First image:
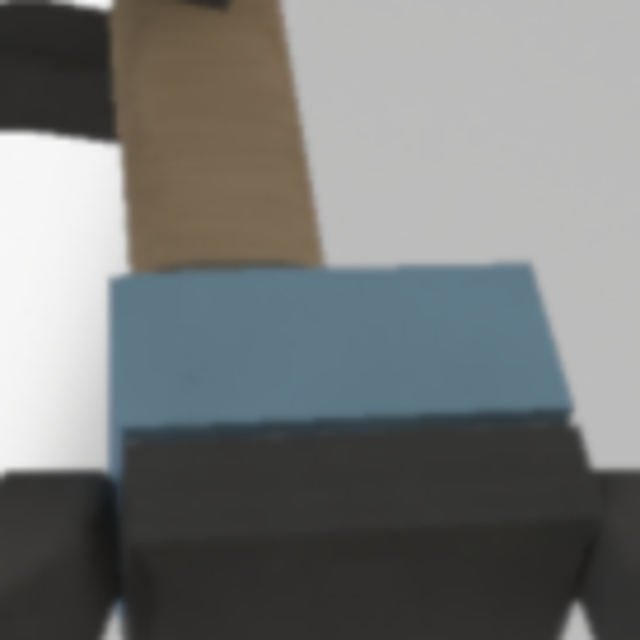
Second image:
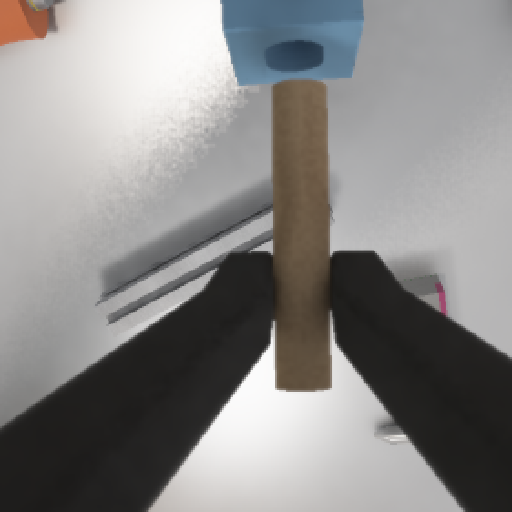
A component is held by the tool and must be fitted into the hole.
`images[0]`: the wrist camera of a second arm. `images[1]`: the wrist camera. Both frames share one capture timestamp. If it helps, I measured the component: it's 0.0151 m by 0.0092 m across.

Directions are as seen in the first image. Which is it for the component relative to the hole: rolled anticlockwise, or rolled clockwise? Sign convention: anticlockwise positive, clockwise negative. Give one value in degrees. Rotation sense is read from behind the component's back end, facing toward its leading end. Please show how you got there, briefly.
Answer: Across its leading end, its midline runs from [131, 302] to [328, 300]
Matched to the hole, that would run from [131, 304] to [329, 298]
So it's rolled about 2° anticlockwise
Answer: +2
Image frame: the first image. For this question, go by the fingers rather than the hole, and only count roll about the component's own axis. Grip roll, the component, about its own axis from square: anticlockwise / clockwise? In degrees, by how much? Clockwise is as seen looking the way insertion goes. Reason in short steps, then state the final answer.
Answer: Across its leading end, its midline runs from [131, 302] to [328, 300]
Square in the fingers, that would run from [131, 304] to [329, 298]
So it's rolled about 2° anticlockwise
Answer: Anticlockwise, 2°
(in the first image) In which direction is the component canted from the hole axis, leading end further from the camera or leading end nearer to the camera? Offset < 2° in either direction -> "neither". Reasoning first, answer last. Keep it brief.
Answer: Leading end at [230, 301]
30 mm back along its center line: [199, 39]
If it were straight, that would be at [195, 55]
The difference has a component of 14.9 px nearer to the camera
At about 8.98 px/mm, that's 14.9 / 8.98 = 1.7 mm
Its back end leans asin(1.7 / 30) = 3° that way, so its leading end points further from the camera
Answer: Further
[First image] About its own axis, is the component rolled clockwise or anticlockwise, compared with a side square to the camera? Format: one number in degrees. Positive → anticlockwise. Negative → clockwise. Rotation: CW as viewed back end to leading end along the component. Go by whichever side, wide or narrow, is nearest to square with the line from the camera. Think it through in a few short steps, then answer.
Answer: Across its leading end, its midline runs from [131, 302] to [328, 300]
Square to the camera, that would run from [132, 313] to [329, 289]
So it's rolled about 10° anticlockwise
Answer: +10
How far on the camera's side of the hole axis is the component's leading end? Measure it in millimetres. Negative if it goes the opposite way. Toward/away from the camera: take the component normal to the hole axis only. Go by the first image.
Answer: +0.4
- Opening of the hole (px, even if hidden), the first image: [307, 376]
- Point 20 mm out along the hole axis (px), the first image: [274, 190]
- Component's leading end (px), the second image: [300, 92]
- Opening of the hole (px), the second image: [294, 57]
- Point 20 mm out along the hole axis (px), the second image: [302, 163]
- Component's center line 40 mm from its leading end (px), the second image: [303, 327]
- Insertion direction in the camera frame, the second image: [-0.07, -1.00, 0.03]
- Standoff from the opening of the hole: 8.3 mm
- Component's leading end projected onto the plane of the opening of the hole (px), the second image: [296, 47]
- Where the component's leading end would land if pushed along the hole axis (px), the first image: [242, 383]
